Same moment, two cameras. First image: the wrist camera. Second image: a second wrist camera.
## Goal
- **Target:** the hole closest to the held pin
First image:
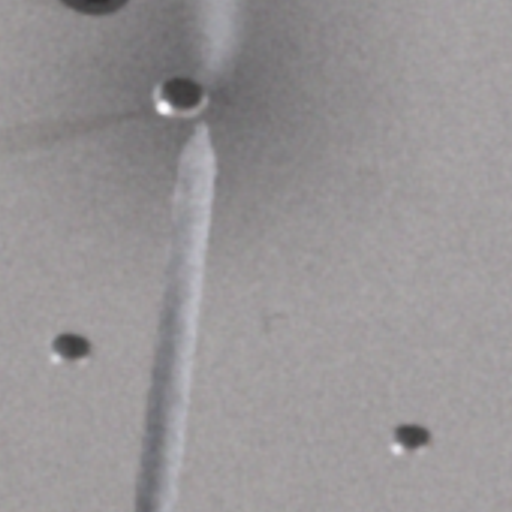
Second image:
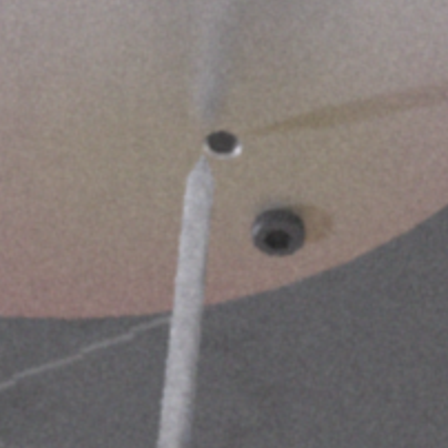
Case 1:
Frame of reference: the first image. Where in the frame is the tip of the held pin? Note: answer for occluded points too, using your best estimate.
(202, 122)

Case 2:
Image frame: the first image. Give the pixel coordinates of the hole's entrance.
(180, 97)

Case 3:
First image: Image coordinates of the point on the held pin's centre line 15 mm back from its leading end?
(177, 317)

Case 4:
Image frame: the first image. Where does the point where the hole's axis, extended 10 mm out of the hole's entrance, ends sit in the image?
(166, 214)

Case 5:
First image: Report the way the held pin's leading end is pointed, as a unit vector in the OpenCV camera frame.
[0.03, -0.73, 0.68]

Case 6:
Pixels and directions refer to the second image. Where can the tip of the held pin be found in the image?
(203, 156)

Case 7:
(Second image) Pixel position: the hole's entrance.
(222, 145)

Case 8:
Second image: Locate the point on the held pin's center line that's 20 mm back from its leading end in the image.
(186, 321)

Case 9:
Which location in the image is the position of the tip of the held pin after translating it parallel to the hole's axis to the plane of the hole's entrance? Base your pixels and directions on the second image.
(205, 142)

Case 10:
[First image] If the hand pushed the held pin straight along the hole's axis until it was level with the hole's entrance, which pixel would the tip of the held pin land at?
(204, 102)

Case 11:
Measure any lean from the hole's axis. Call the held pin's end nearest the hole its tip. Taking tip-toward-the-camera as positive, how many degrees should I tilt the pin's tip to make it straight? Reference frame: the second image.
4 degrees

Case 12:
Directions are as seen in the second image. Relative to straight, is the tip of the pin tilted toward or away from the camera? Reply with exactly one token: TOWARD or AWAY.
AWAY

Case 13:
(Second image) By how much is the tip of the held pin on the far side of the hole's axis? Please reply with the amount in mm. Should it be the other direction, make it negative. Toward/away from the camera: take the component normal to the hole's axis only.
-0.1

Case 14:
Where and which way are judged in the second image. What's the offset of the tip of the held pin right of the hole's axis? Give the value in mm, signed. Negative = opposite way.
-1.4

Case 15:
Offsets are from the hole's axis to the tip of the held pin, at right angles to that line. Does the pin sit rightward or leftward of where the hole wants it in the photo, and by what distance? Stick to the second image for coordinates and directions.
Leftward, 1.4 mm
